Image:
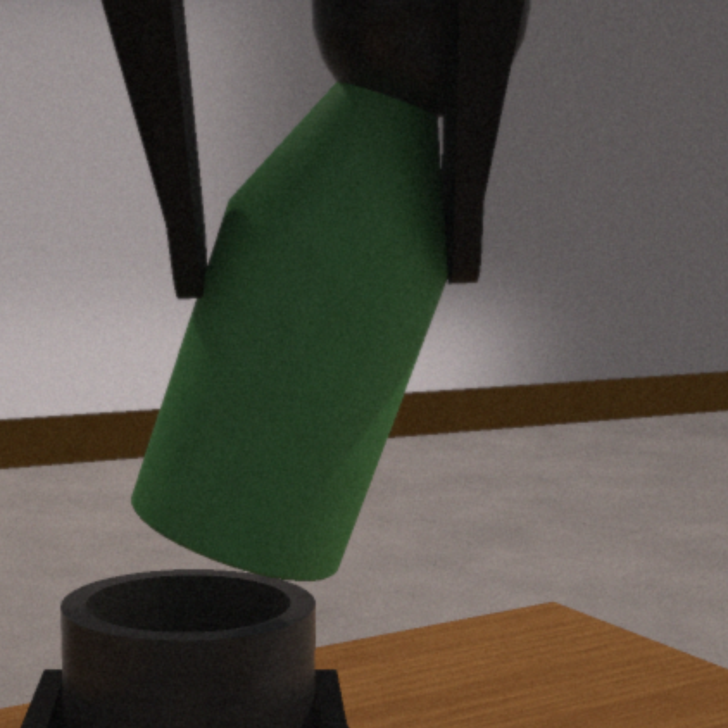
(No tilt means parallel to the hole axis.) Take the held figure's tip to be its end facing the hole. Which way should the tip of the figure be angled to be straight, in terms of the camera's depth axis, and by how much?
Toward the camera, 4°
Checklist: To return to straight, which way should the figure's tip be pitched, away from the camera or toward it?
The tip should be pitched 4° toward the camera.
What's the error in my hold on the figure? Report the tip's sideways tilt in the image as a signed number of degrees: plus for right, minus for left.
-19°
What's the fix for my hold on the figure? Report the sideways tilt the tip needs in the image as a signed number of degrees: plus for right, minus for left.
19°
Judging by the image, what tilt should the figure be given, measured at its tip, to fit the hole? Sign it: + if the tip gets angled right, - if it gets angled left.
19°
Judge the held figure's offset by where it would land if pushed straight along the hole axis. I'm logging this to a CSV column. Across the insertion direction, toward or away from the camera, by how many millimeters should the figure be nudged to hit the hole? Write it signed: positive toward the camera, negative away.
-12
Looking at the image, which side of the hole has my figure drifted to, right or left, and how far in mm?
Right, 6 mm
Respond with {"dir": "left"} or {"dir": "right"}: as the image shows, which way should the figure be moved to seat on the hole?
{"dir": "left"}
